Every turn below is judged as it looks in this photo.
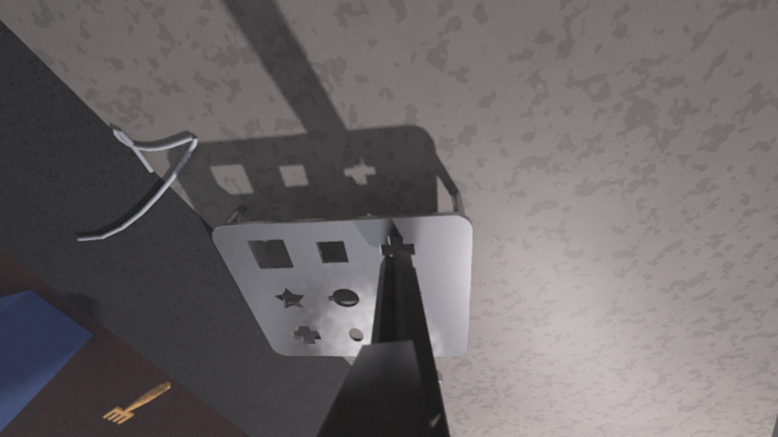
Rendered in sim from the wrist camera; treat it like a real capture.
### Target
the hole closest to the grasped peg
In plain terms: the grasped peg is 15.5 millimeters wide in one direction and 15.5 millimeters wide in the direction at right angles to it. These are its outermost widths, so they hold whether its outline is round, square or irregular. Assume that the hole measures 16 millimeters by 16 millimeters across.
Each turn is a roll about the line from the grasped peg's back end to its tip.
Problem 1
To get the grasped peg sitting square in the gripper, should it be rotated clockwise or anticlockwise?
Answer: Anticlockwise

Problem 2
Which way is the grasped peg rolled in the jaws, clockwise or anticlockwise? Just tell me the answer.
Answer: Clockwise

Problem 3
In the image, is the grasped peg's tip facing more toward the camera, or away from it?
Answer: Away
